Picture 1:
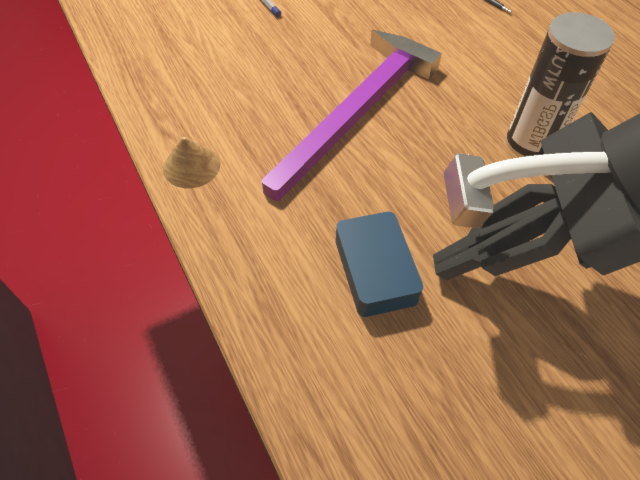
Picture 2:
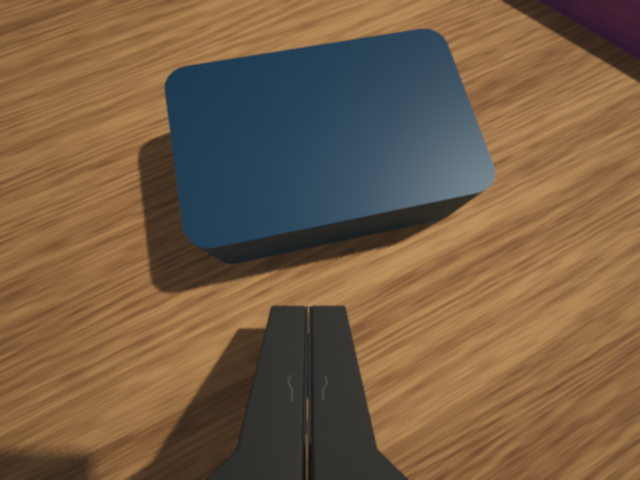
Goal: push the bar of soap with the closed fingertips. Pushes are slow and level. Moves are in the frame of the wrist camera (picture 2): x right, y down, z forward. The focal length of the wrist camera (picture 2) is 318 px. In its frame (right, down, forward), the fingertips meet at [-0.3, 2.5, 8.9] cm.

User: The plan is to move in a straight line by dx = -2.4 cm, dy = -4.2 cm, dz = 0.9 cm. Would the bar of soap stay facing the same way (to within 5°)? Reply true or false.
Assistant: false
